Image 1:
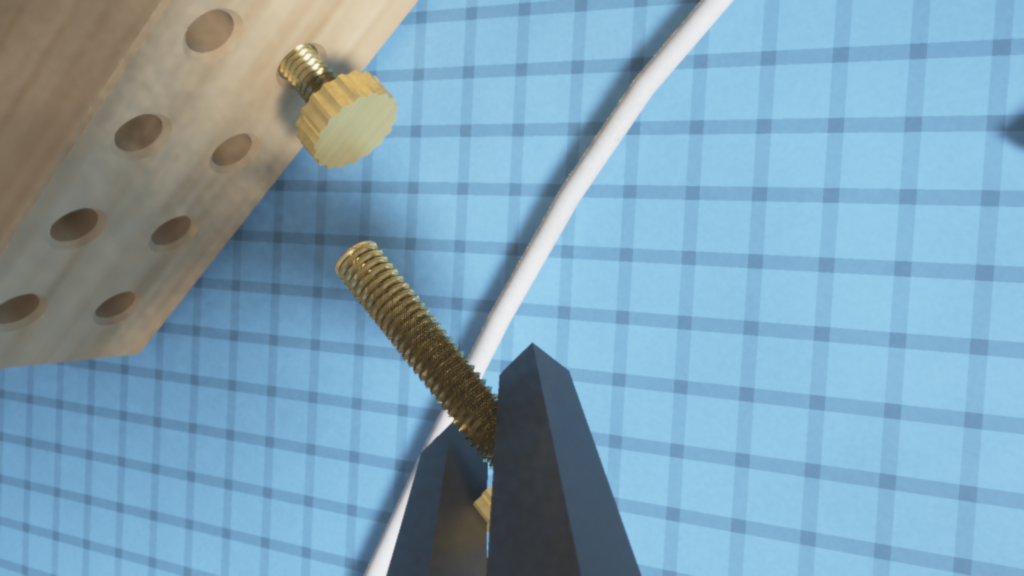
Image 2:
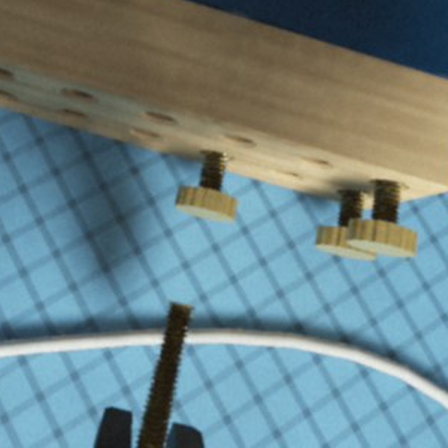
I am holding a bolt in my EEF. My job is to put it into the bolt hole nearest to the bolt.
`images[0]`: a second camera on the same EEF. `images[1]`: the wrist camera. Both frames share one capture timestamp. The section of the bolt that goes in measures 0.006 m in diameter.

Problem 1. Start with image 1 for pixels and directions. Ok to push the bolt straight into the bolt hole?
Not yet. Shift the bolt 3.5 mm to the right and 2.1 mm nearer to the camera. Then guide it straight in.
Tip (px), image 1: (354, 257)
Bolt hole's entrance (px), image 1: (213, 36)
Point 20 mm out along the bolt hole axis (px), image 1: (300, 142)
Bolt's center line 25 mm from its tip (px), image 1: (484, 419)
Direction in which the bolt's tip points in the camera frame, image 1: [-0.62, -0.73, 0.28]
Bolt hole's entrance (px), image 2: (237, 141)
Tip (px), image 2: (181, 303)
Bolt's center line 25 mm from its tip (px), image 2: (151, 437)
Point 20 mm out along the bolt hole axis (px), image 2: (217, 232)
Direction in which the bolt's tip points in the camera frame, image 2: [0.24, -0.92, 0.30]
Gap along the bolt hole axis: 35.5 mm
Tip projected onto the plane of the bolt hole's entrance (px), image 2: (219, 136)
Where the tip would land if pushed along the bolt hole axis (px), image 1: (198, 60)
